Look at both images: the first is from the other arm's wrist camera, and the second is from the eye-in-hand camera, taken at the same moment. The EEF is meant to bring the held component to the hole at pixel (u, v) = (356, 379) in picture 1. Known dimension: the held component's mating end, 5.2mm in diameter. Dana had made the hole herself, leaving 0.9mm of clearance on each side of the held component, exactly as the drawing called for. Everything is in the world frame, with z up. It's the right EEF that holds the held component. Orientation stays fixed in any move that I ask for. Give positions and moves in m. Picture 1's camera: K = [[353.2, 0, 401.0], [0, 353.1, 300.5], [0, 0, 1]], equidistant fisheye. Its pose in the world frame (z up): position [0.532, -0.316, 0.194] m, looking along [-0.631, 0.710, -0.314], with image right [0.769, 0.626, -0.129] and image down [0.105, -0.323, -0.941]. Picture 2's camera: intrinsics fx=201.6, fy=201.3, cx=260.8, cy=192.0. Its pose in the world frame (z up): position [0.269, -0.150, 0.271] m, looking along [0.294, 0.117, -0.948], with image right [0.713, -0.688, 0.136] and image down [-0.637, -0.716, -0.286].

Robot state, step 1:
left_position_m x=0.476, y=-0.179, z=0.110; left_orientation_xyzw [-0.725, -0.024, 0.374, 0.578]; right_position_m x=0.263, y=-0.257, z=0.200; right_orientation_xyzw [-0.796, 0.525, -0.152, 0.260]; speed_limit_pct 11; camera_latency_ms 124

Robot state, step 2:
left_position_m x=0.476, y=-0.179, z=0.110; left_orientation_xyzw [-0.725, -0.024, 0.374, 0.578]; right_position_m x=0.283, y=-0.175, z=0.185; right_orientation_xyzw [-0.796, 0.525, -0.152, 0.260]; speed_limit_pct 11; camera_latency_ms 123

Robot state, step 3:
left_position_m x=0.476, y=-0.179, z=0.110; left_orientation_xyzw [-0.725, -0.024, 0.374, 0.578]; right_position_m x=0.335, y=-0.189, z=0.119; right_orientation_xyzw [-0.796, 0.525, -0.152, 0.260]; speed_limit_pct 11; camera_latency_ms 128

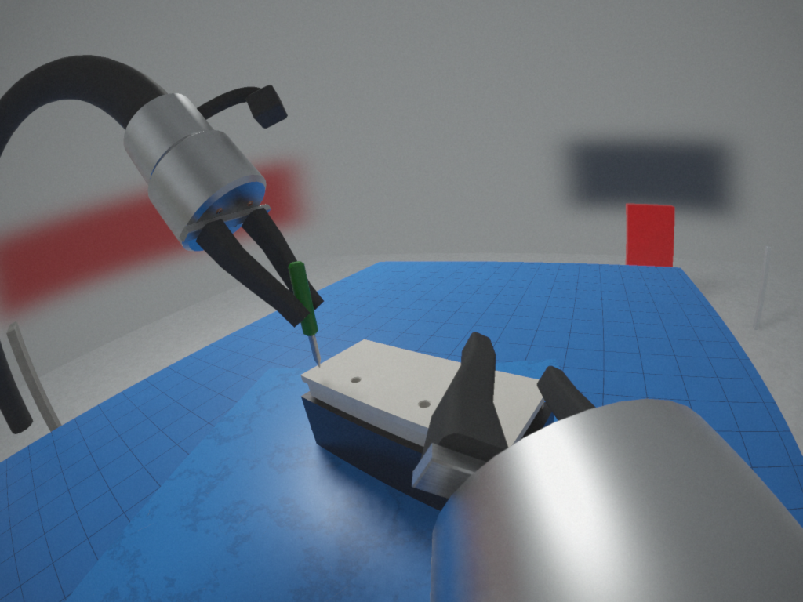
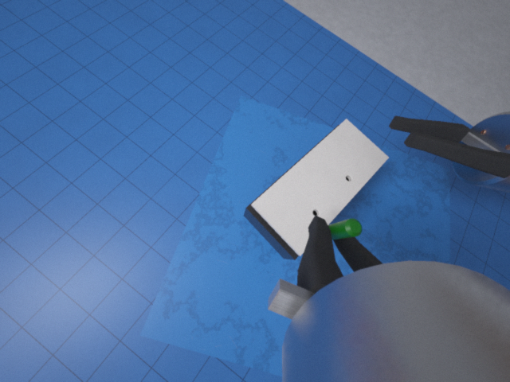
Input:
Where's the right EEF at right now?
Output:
x=0.335, y=-0.189, z=0.119

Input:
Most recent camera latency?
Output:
128 ms
